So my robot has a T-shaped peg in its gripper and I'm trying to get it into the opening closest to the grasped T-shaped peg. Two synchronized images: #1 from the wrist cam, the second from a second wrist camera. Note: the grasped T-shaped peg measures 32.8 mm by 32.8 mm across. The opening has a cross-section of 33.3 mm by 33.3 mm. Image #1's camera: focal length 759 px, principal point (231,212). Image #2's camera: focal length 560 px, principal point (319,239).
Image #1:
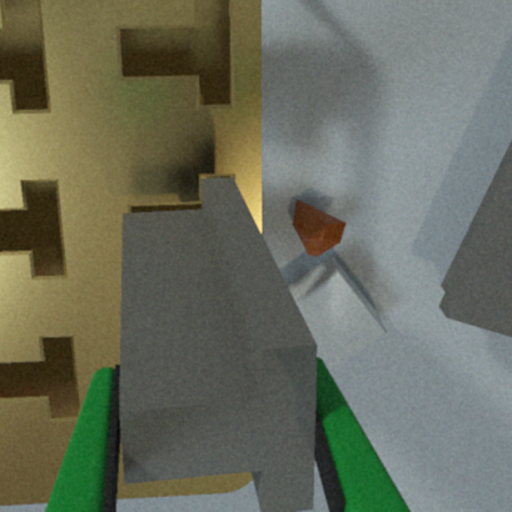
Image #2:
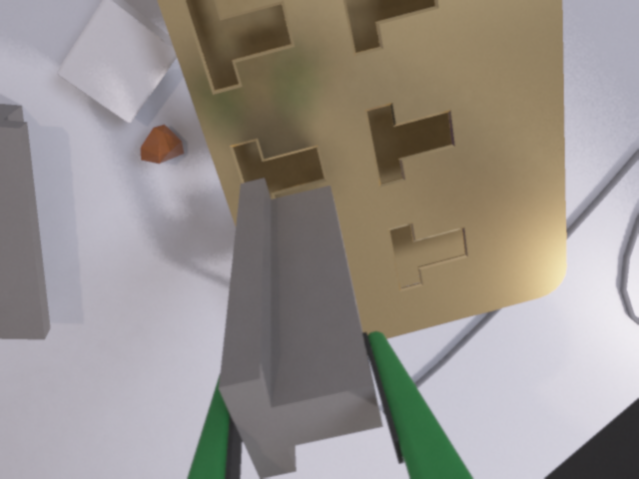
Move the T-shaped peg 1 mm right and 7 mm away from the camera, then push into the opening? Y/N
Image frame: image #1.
No. Tilt the T-shaped peg's tail end 4 degrees left and 2 degrees away from the camera, pivoting on its leading end. Then make that move, and guide it straight in.
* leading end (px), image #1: (179,233)
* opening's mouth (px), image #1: (182,225)
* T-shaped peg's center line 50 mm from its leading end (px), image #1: (193,303)
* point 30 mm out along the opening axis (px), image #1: (183,263)
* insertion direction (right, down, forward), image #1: [-0.07, -0.35, 0.93]
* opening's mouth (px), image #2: (282,173)
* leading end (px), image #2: (293,210)
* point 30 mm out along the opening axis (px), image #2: (288,202)
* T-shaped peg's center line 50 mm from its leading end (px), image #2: (298,285)
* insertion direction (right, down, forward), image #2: [-0.13, -0.46, 0.88]
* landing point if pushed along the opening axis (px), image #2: (288,188)
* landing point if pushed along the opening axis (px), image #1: (179,206)
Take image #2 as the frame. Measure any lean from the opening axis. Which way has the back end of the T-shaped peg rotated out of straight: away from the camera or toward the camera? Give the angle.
Away from the camera, 3°
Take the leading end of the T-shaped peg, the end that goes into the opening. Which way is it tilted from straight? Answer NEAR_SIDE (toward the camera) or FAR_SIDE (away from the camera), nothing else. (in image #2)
NEAR_SIDE
